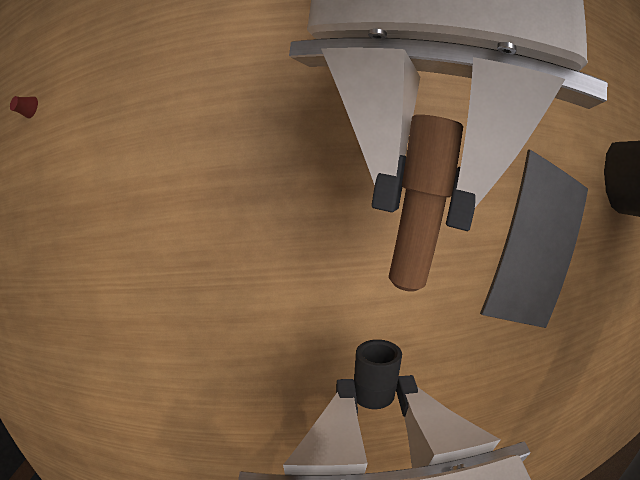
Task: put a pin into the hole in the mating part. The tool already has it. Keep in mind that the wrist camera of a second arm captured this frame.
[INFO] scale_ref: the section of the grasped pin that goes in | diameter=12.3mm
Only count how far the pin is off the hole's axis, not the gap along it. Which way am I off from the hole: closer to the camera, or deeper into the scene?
Closer to the camera.
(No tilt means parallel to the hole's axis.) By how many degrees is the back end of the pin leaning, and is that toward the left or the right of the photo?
8°, toward the right.
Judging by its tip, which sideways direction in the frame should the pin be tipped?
Right
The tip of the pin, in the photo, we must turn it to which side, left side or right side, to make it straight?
right
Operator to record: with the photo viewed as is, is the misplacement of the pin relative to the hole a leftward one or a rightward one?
Rightward
